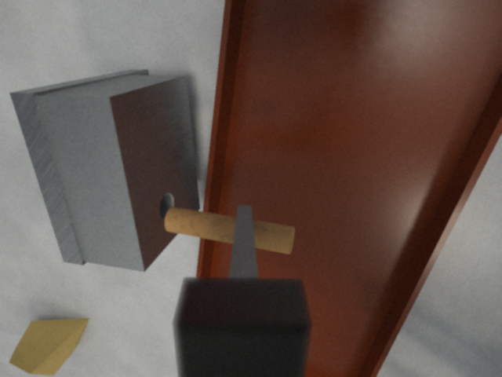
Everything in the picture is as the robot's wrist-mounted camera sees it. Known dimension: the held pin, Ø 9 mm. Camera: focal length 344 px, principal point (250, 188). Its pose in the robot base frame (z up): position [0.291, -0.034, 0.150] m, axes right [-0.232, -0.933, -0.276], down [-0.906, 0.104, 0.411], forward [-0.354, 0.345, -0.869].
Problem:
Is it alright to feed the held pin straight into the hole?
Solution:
No. Tilt the held pin's back end 3 degrees up in the image, pivoting on its tip. Move the held pin 4.4 mm up in the image and 11.6 mm farther from the camera. Then slide it straight in.
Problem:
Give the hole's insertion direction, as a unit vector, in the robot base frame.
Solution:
[0.21, 0.98, 0.00]
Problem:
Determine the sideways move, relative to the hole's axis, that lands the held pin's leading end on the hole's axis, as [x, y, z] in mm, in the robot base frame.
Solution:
[-2.3, 0.5, -12.2]
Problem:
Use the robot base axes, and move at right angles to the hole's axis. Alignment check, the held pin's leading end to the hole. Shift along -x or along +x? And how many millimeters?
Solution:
2.3 mm -x
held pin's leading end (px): (171, 219)
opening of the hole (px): (167, 206)
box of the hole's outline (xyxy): [160, 194, 173, 219]
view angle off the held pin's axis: 62 degrees
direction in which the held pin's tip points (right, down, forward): [-0.95, -0.13, 0.27]
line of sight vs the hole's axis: 61 degrees
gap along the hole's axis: 8.6 mm
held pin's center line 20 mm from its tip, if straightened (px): (223, 225)
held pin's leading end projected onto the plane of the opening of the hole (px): (150, 216)
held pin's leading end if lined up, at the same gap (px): (186, 209)
